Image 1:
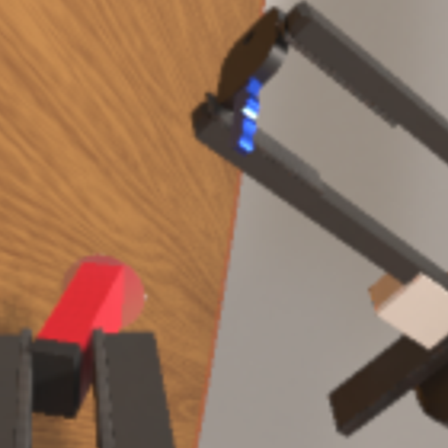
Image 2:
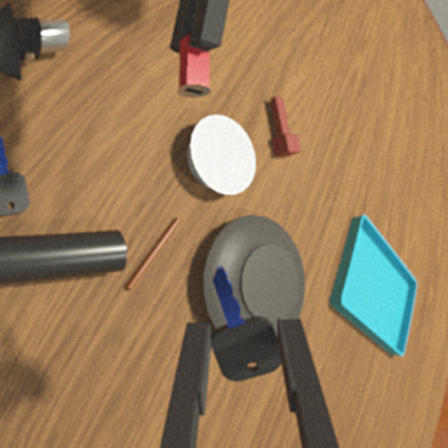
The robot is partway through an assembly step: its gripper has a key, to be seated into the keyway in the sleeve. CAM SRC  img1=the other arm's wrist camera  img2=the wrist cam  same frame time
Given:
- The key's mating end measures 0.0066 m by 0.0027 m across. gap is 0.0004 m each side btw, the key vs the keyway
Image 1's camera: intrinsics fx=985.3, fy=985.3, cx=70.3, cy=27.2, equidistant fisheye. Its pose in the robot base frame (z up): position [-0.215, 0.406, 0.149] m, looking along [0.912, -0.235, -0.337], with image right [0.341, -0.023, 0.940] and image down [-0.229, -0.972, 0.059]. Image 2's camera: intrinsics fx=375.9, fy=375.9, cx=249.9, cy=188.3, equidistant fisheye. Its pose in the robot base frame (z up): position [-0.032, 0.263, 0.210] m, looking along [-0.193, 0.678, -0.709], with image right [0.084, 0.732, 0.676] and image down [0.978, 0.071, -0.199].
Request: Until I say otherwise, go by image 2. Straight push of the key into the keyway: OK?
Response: Not yet. Swing the key's back end 15 deg left and 14 deg to the near side, pivoting on its leading end. Roll it 38 deg clockwise, as seen from its back end. Shift the key 7.3 mm left and 10.1 mm to the far side. Then slide it straight in.
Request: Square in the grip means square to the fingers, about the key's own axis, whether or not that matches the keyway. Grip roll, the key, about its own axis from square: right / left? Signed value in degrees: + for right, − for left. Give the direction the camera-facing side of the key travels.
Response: +5
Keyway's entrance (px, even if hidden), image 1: (102, 293)
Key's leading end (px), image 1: (242, 150)
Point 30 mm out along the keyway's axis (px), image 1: (147, 211)
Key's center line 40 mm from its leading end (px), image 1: (255, 37)
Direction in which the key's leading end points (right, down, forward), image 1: [-0.22, 0.56, -0.80]
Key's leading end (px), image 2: (219, 267)
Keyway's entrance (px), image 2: (194, 91)
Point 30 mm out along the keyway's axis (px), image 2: (194, 170)
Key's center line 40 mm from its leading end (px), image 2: (253, 369)
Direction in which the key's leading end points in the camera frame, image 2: [-0.27, -0.95, -0.13]
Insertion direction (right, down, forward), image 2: [-0.04, -0.99, 0.15]
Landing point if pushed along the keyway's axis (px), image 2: (214, 79)
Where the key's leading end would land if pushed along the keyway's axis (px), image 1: (187, 302)
